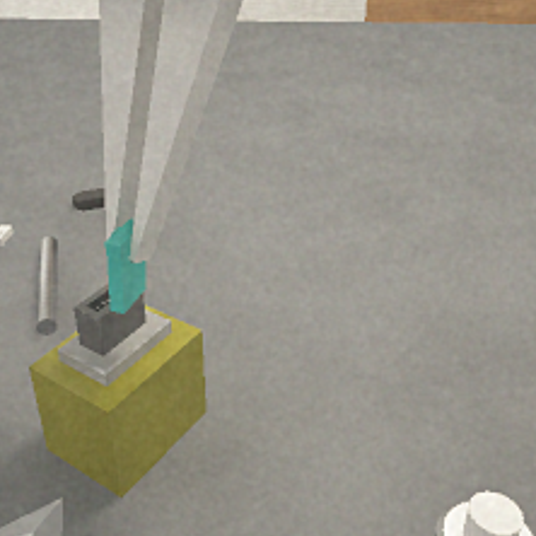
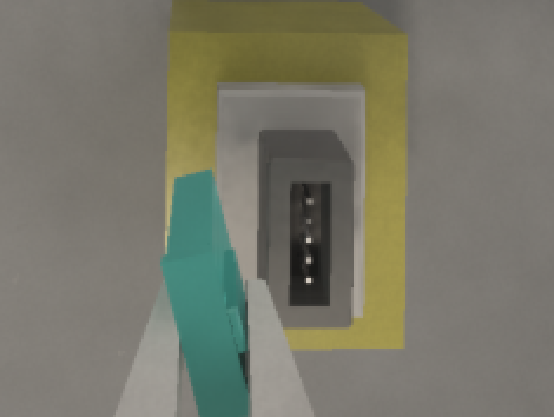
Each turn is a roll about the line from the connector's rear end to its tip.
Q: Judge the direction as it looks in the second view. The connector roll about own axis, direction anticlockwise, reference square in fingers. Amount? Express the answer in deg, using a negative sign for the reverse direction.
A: 14

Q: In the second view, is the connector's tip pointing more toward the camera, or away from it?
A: away

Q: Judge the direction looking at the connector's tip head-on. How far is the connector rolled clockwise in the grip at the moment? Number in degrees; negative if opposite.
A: 14
